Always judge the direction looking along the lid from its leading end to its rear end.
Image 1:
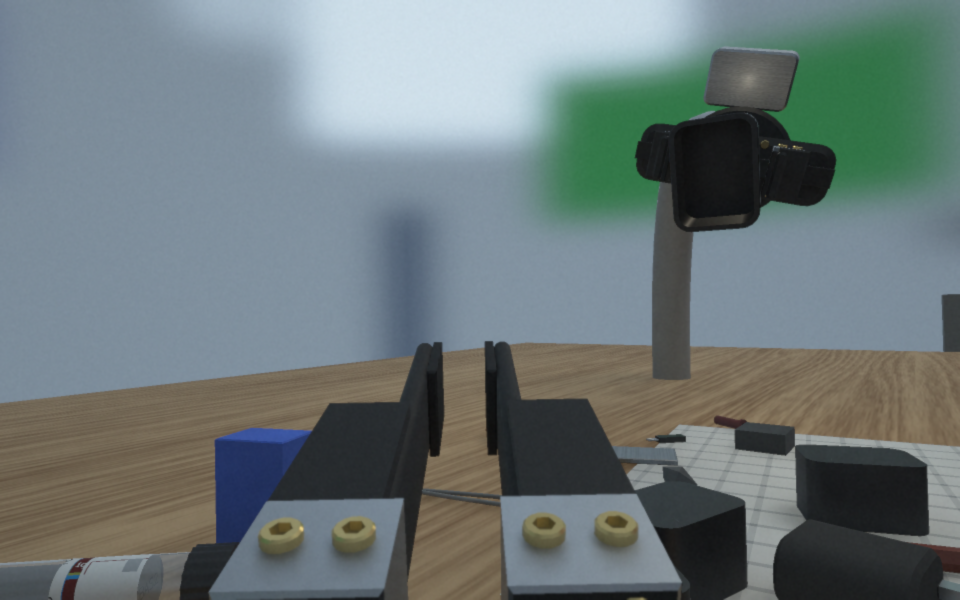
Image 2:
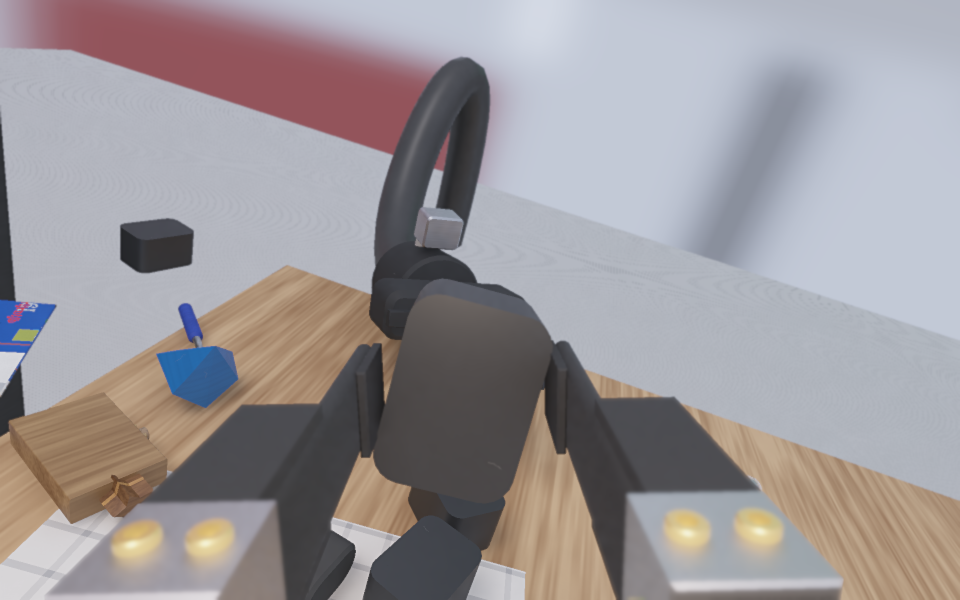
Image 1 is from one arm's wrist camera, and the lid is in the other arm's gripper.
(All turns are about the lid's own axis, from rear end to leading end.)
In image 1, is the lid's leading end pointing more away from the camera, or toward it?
toward
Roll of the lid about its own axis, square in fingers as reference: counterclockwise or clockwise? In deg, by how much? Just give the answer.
counterclockwise, 16°
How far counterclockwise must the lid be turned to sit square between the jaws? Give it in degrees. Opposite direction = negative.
-16
